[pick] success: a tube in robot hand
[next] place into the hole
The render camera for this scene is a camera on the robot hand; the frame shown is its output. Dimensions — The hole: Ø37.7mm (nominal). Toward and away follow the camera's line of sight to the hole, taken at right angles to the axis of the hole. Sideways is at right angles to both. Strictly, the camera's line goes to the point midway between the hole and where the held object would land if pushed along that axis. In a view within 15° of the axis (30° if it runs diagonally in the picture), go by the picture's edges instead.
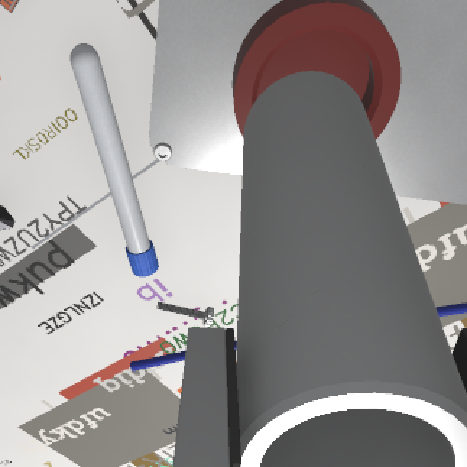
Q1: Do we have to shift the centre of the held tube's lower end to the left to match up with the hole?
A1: no
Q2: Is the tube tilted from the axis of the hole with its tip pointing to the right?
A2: yes
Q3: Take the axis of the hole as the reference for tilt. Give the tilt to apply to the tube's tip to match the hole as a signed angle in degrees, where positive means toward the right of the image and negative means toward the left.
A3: -2°
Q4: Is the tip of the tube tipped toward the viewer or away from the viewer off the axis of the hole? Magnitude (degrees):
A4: away, 5°
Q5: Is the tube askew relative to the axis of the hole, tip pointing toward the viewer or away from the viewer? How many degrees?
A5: away, 5°
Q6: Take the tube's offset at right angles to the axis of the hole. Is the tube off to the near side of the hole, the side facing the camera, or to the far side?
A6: far
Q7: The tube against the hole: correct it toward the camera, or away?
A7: toward the camera
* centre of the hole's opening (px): (316, 97)
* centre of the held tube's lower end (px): (304, 137)
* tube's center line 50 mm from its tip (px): (316, 219)
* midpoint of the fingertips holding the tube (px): (338, 371)
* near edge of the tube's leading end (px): (286, 75)
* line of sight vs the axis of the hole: 25°
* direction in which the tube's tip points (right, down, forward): [0.06, -0.70, 0.71]
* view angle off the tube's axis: 23°
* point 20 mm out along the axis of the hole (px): (325, 125)
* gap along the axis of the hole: 0.018 m
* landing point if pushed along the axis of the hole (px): (297, 110)
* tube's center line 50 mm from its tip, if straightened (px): (329, 232)
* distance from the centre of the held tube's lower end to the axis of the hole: 0.007 m
